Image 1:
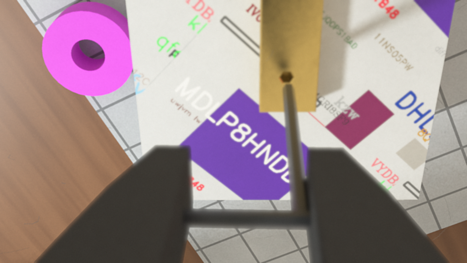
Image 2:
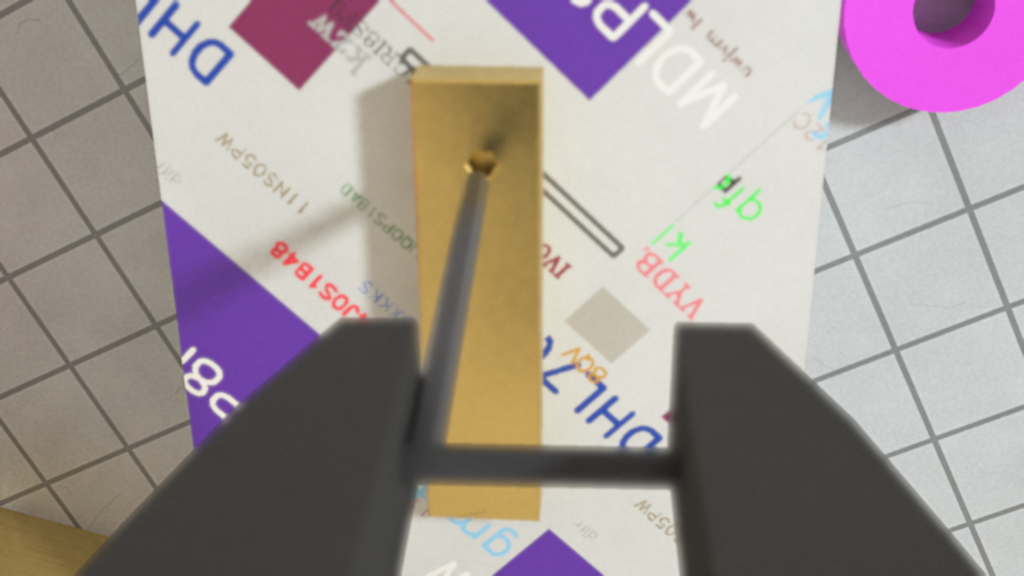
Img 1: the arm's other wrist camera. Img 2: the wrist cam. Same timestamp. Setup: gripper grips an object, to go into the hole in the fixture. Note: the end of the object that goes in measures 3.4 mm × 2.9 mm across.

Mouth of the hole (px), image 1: (286, 77)
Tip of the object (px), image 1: (288, 88)
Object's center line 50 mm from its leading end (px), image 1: (298, 184)
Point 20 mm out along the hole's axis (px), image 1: (292, 110)
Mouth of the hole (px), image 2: (481, 165)
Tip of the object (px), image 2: (476, 182)
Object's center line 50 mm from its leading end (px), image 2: (436, 388)
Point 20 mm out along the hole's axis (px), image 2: (463, 219)
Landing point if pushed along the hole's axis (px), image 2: (482, 165)
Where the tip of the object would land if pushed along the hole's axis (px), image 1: (286, 78)
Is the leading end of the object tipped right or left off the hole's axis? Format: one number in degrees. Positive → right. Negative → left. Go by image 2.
-2.8
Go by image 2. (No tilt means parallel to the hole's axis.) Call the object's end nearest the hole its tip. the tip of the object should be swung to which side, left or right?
right
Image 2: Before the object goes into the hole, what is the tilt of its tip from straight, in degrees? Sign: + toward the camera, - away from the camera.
+2.2°
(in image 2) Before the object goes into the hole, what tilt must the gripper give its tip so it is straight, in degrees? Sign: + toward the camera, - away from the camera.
-2.2°
